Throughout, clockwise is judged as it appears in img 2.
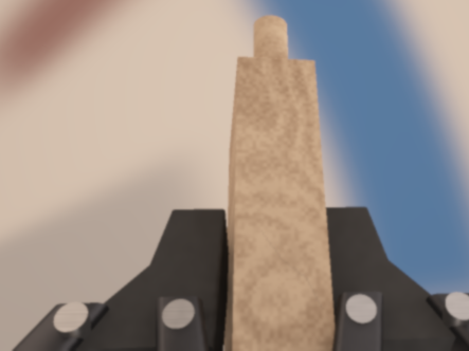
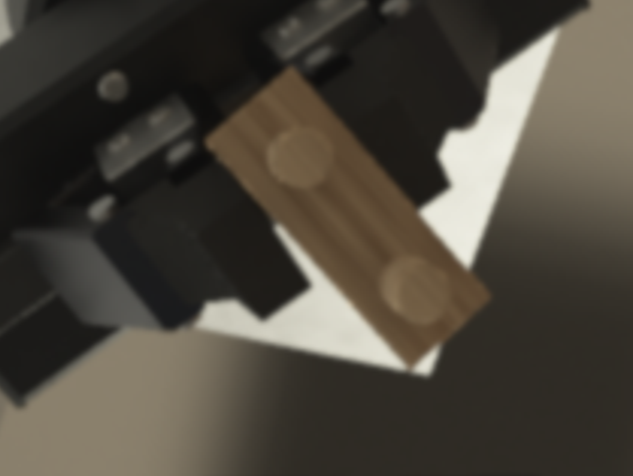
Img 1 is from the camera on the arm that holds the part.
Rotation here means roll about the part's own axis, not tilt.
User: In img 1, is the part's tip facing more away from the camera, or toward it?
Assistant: Away
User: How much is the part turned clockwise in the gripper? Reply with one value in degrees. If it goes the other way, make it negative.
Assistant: -6
